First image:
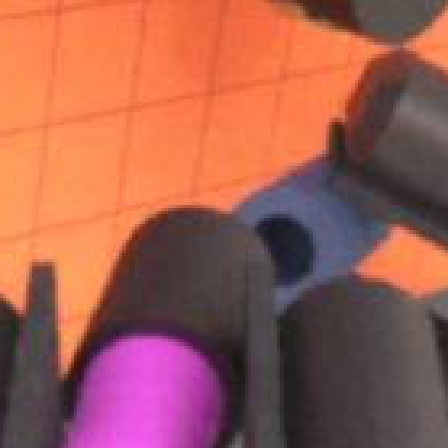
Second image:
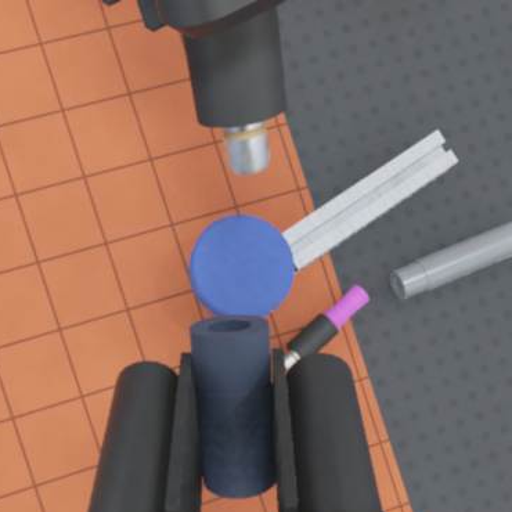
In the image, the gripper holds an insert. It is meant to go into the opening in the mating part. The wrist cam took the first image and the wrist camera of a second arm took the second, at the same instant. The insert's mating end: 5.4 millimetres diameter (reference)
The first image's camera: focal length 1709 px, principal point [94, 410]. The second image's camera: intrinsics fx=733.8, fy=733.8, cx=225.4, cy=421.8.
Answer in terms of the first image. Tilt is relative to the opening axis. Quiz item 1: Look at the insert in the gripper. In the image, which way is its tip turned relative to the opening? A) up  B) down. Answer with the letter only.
A
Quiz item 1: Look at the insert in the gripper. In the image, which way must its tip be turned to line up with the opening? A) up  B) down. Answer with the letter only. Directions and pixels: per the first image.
B
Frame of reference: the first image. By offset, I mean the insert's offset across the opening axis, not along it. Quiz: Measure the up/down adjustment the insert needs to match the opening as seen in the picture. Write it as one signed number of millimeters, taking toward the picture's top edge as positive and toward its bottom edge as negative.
-5 mm
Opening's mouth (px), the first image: [279, 251]
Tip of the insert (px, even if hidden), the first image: [207, 242]
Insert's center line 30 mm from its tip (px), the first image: [139, 438]
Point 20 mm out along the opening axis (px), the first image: [206, 303]
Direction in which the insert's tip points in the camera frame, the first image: [0.19, -0.46, 0.87]
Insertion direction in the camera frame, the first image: [0.36, -0.28, 0.89]
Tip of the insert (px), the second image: [249, 168]
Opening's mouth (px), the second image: [229, 325]
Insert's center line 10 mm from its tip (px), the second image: [238, 84]
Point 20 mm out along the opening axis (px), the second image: [217, 169]
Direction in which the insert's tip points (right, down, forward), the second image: [0.16, 0.78, 0.60]
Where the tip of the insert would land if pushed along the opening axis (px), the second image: [258, 319]
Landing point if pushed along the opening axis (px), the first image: [279, 197]
